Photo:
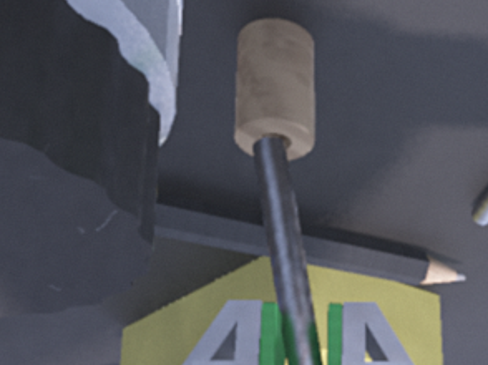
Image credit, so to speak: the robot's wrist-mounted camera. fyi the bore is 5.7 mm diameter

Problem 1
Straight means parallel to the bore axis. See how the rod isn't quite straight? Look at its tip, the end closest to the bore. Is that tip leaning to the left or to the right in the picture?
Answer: Left
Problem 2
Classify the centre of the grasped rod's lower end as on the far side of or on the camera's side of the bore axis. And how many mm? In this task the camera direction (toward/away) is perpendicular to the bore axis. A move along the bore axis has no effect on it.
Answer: Camera's side, 4.5 mm
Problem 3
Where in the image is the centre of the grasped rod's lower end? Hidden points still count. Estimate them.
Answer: (267, 140)
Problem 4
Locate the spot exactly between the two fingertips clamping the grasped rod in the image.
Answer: (306, 316)
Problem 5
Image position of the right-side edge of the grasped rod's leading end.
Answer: (279, 139)
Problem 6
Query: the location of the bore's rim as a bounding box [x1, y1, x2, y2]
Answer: [257, 132, 291, 150]
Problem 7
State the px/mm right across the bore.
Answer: 6.0
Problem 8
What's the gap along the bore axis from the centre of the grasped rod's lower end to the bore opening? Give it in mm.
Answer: 2.6 mm
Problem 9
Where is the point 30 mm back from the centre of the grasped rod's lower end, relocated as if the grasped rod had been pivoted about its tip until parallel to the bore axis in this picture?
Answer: (264, 316)
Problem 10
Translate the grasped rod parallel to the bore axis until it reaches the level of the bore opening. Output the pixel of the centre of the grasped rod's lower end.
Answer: (268, 126)
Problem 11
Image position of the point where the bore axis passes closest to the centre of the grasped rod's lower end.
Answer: (274, 155)
